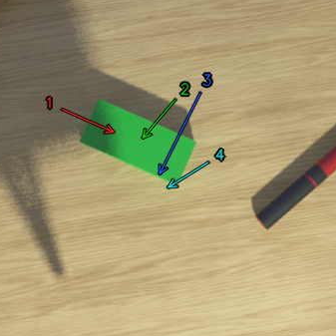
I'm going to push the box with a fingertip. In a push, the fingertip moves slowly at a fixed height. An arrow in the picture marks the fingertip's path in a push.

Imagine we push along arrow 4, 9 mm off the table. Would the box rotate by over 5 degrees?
Yes.
